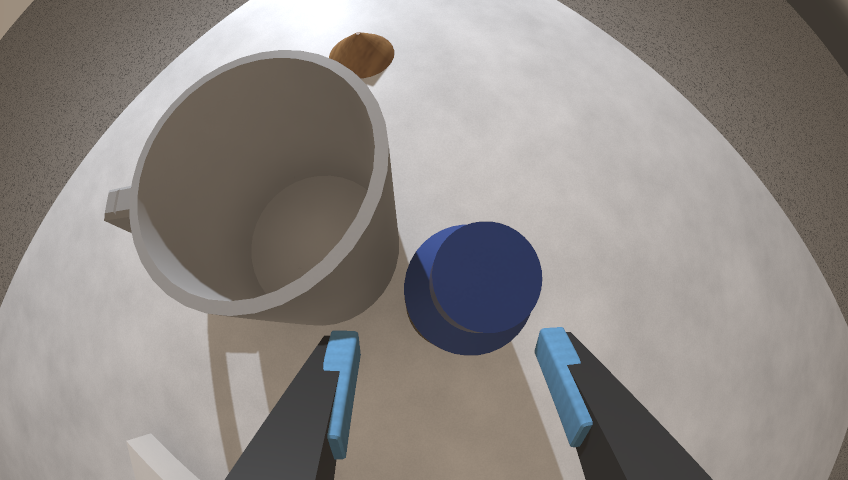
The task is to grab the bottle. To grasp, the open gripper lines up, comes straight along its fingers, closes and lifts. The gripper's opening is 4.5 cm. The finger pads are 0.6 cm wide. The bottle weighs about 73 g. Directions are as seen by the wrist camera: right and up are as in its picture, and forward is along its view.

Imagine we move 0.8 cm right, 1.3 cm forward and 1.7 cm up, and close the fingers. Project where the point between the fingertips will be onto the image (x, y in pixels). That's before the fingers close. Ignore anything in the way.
(476, 270)

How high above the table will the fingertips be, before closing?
7.3 cm

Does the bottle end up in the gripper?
Yes
